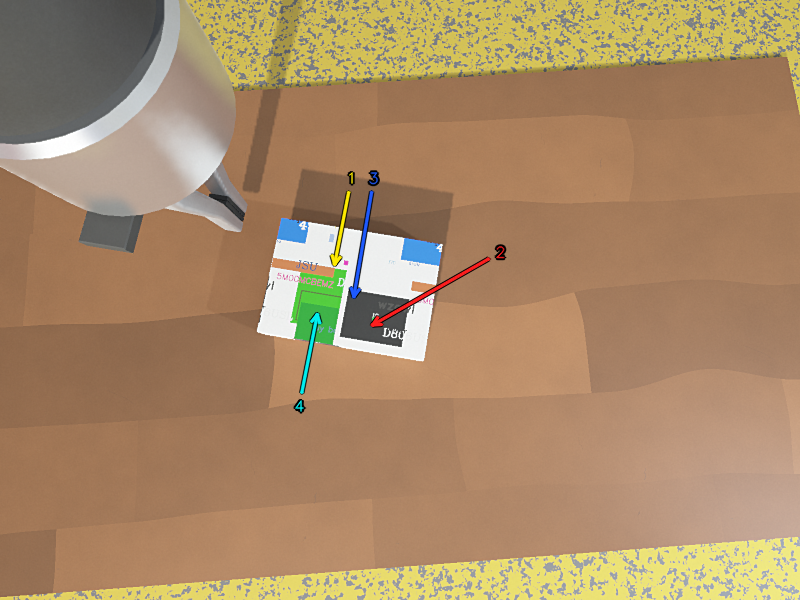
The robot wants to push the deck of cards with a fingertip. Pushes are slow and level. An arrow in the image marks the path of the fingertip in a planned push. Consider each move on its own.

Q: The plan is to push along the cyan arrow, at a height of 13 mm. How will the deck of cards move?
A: It slides, and turns clockwise by about 15° (seen from above).

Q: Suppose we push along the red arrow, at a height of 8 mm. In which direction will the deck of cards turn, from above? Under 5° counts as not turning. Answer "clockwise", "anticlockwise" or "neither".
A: clockwise
